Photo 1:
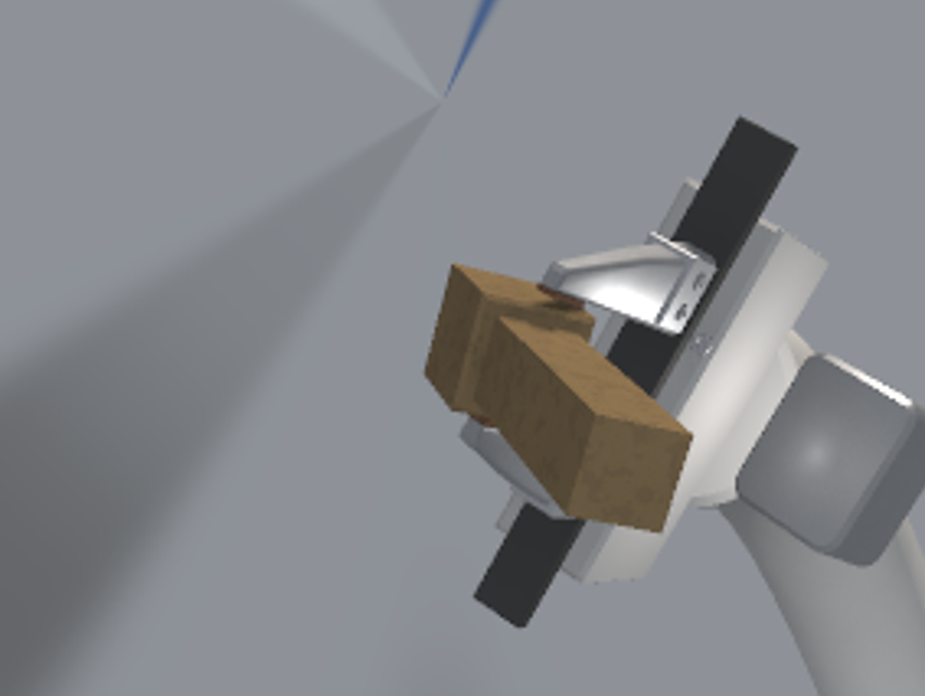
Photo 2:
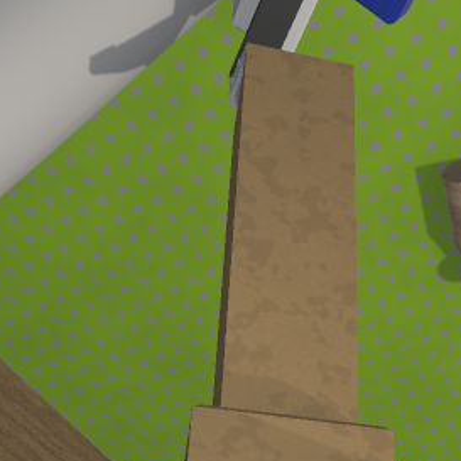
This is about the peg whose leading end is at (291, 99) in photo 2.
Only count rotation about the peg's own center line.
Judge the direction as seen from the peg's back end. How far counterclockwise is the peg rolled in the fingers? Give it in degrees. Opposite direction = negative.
-13

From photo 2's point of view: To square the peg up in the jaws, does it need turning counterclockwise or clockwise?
counterclockwise

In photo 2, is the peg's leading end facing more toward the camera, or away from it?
away
